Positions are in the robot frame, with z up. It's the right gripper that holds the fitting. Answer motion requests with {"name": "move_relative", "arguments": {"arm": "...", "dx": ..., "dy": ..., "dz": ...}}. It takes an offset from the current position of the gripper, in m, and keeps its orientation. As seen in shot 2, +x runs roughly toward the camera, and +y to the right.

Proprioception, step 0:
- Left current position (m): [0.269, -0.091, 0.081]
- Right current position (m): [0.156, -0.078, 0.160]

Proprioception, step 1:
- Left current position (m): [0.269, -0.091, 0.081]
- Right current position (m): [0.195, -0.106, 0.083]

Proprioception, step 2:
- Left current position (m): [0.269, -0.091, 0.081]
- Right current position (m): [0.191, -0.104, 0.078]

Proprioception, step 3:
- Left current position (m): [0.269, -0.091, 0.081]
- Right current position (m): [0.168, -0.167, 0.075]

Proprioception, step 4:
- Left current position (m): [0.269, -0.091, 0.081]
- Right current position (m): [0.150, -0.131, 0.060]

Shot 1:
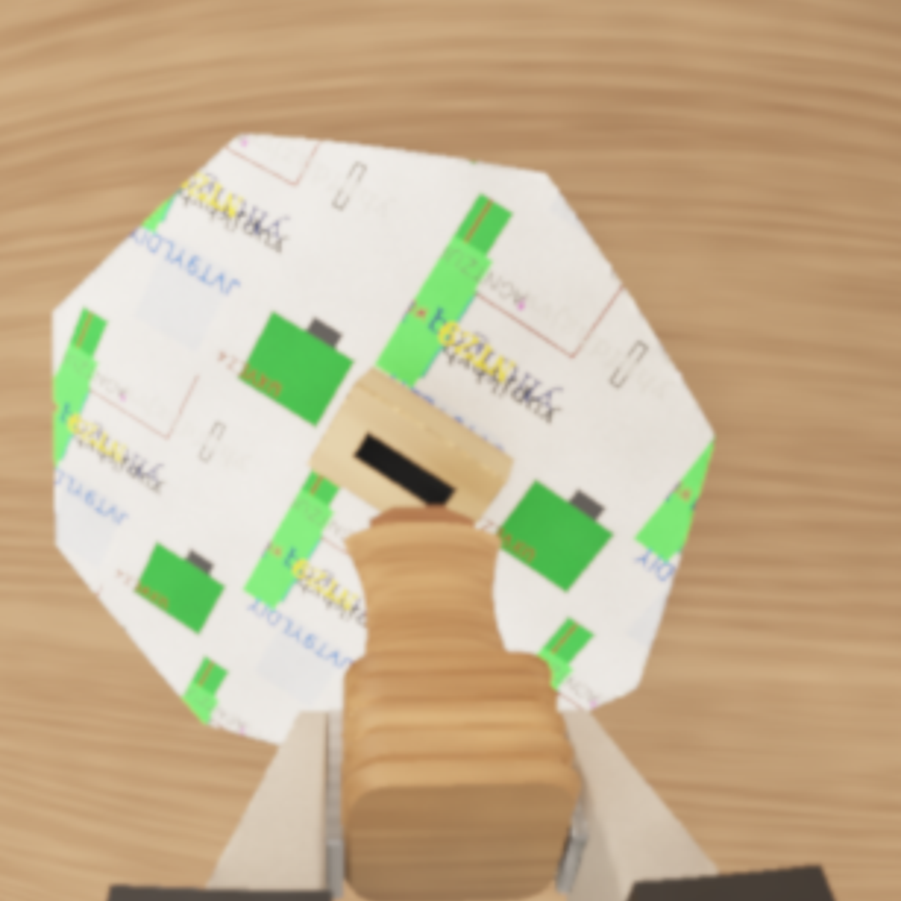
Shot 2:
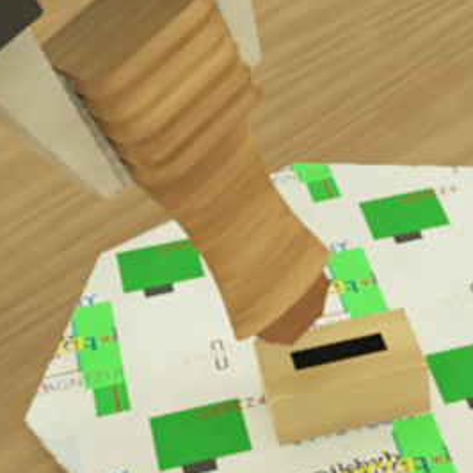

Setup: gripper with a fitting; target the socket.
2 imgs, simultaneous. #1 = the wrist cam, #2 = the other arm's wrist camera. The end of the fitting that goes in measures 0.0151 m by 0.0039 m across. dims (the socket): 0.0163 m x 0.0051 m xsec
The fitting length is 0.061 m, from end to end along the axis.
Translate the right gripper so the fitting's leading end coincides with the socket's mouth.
{"name": "move_relative", "arguments": {"arm": "right", "dx": 0.001, "dy": 0.005, "dz": -0.005}}
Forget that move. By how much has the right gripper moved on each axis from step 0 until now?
[-0.006, -0.053, -0.100]
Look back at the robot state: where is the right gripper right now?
[0.150, -0.131, 0.060]
